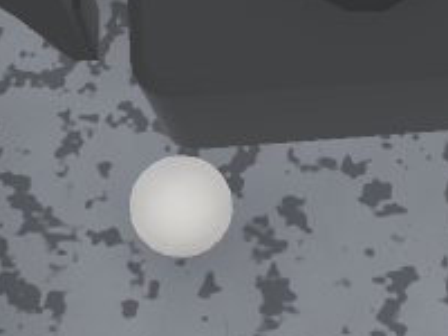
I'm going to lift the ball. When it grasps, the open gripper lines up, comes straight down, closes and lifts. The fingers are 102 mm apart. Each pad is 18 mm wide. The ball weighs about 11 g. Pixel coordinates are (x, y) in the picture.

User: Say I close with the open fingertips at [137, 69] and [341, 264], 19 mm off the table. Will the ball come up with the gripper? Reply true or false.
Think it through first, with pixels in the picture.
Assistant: Way in: clear.
The fingers overlap it by 7 mm from their tips.
They only catch its edge, so the first finger pushes it aside.
Answer: false
